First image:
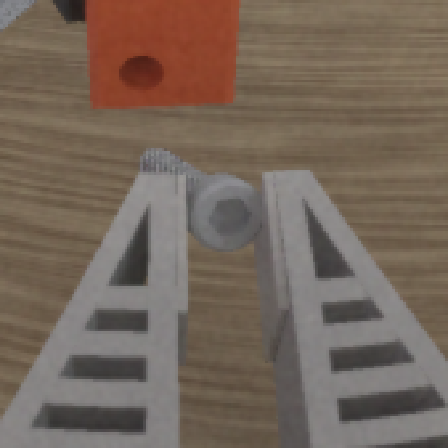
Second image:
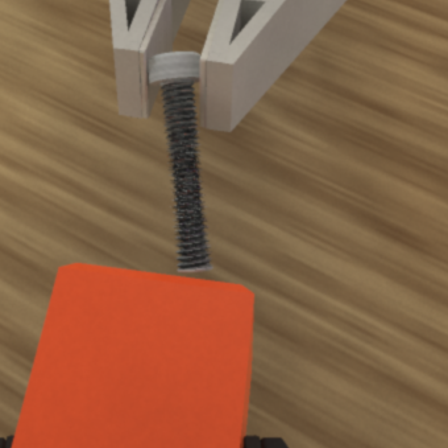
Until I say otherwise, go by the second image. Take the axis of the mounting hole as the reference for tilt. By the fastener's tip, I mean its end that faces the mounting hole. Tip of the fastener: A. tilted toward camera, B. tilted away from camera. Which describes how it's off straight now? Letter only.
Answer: B
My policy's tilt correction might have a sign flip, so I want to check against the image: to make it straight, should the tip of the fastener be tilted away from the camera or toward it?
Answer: The tip should be tilted toward the camera.
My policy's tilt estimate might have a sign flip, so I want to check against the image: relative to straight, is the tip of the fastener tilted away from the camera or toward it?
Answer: The tip is tilted away from the camera.
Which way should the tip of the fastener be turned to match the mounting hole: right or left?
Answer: Left
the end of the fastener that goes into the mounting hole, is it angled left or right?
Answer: right
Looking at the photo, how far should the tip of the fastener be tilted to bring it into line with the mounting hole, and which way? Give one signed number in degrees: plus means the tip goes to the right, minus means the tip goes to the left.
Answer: -14°
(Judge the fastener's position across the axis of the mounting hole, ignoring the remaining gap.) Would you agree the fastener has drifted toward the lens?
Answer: No
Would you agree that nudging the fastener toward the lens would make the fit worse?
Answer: No
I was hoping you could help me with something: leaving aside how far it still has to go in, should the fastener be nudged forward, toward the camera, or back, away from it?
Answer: forward
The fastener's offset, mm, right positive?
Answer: -1 mm
